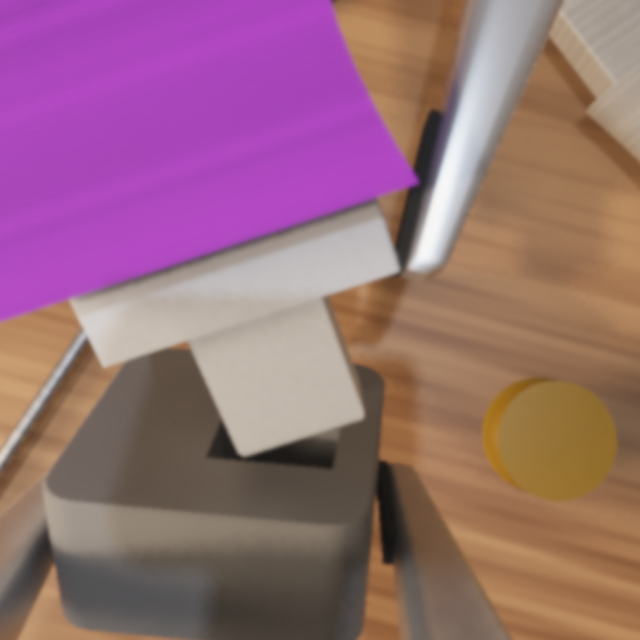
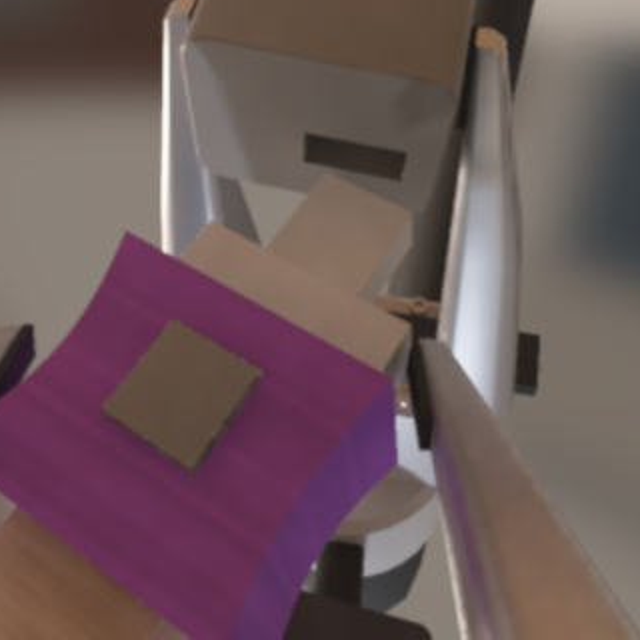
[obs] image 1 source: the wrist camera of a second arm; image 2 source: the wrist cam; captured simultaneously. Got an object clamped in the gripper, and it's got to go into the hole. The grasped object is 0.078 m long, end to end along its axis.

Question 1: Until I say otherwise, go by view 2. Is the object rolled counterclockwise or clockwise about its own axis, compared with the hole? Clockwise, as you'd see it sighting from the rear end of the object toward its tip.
Counterclockwise
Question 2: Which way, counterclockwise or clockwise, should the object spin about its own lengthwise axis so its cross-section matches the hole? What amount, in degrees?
Clockwise, 9°
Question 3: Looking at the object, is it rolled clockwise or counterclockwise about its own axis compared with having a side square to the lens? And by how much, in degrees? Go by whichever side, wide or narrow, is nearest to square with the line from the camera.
Counterclockwise, 21°
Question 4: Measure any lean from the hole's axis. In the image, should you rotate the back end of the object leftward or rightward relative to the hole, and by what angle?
Rightward, 21°
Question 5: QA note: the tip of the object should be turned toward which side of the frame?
Left
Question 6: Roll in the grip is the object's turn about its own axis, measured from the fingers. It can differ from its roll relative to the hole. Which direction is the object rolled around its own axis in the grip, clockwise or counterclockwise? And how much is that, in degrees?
Counterclockwise, 9°
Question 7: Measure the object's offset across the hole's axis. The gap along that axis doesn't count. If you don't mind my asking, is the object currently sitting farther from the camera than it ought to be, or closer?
farther
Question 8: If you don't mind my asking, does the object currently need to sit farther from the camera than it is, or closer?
closer
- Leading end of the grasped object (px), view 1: (303, 420)
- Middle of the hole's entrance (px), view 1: (275, 442)
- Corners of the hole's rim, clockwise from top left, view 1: (221, 418), (340, 429), (333, 469), (205, 457)
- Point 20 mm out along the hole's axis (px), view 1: (275, 308)
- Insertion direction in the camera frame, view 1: [-0.05, 0.90, 0.44]
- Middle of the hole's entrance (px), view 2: (353, 157)
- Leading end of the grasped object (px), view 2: (370, 206)
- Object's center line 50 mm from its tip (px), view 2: (171, 482)
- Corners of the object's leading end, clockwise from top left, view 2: (328, 172), (411, 211), (411, 239), (332, 201)
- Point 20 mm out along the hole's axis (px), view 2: (327, 269)
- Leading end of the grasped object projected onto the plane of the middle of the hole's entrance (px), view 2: (376, 173)
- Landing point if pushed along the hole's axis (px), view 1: (302, 461)
